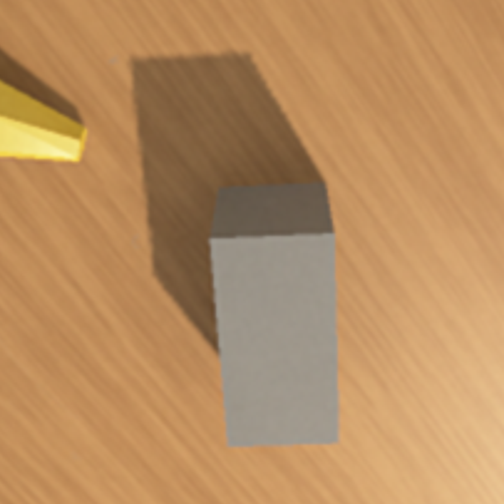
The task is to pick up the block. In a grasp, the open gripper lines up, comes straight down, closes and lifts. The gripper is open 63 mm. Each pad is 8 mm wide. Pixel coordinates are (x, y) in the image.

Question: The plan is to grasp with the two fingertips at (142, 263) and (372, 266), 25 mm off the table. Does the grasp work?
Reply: Yes
